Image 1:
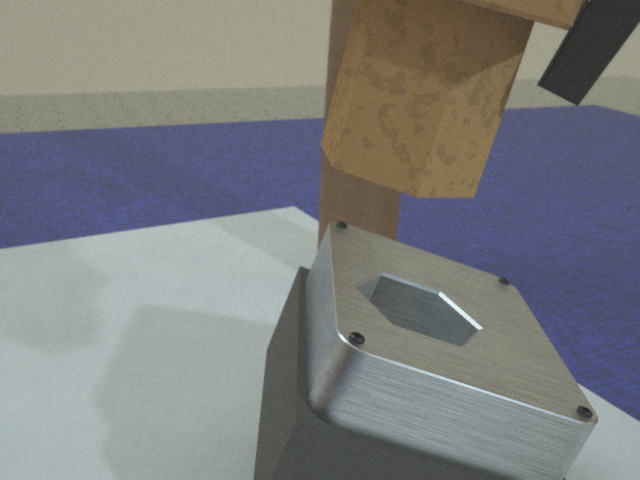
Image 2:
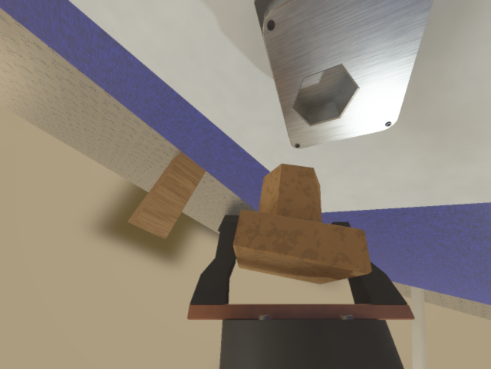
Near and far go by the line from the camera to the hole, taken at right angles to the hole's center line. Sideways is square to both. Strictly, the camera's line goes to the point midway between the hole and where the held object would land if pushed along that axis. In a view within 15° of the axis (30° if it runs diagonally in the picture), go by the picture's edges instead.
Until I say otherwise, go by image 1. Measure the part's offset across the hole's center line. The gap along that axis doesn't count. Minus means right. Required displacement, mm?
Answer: -21.4 mm

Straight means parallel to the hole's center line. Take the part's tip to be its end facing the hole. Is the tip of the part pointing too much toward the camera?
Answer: No

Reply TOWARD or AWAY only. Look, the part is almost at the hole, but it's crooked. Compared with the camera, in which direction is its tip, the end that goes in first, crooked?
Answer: AWAY

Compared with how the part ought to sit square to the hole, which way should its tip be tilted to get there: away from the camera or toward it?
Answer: Toward it

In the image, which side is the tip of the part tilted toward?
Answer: Right

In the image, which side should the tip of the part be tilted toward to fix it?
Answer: Left

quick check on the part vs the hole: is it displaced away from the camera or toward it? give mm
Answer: toward the camera, 35.5 mm
